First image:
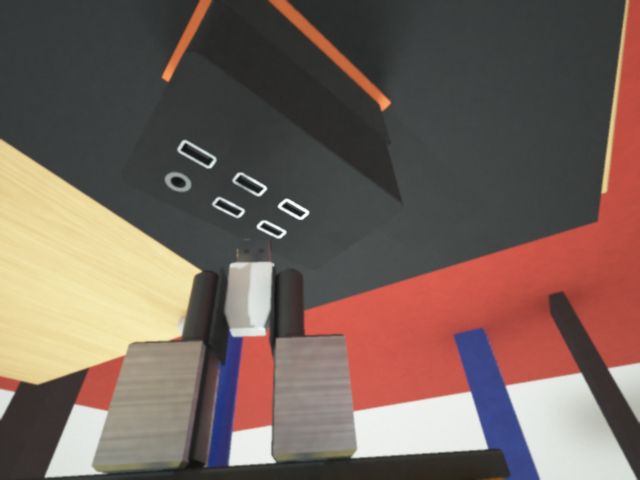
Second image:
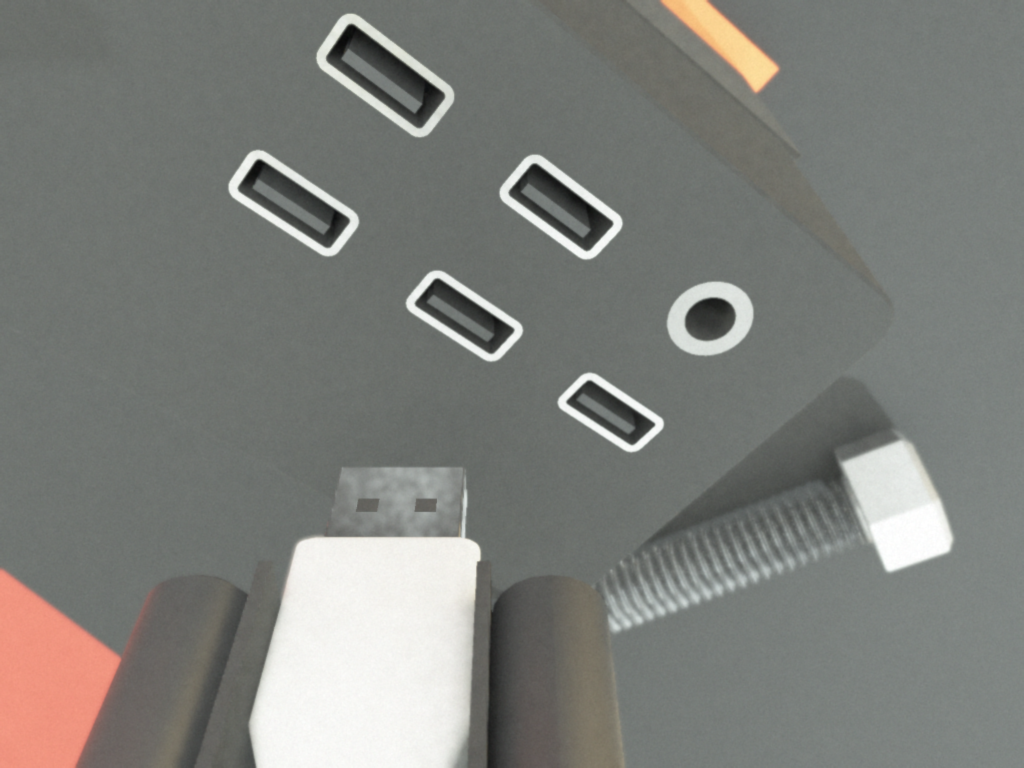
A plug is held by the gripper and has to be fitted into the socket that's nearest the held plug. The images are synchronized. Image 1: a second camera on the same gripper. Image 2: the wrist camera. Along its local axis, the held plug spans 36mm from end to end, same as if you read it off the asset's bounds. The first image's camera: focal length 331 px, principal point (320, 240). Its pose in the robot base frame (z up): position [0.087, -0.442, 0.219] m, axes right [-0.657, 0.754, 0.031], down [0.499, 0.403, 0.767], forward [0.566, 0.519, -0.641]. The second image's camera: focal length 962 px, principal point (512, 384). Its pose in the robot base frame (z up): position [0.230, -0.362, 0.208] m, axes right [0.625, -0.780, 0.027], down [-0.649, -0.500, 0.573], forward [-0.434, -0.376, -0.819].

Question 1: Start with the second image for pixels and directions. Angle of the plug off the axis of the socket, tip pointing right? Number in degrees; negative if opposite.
2

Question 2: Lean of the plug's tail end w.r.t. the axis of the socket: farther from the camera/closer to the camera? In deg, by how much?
1° closer

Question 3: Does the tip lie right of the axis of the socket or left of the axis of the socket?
Left

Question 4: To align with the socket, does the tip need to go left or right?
Right

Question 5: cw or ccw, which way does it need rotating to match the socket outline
cw

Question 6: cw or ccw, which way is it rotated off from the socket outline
ccw

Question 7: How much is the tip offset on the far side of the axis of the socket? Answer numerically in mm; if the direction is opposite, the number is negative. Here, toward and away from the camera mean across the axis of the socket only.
-0.4
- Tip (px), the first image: (255, 242)
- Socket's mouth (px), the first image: (249, 184)
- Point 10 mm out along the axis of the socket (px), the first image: (247, 200)
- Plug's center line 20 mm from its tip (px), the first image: (251, 288)
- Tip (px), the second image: (404, 484)
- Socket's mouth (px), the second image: (465, 317)
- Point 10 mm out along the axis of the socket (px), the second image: (464, 361)
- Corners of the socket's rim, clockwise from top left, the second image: (436, 275), (517, 329), (492, 356), (412, 304)
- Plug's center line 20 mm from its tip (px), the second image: (380, 645)
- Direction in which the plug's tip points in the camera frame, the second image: [0.00, -0.55, 0.83]
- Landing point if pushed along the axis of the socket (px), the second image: (421, 311)
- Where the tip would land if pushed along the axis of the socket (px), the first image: (262, 186)
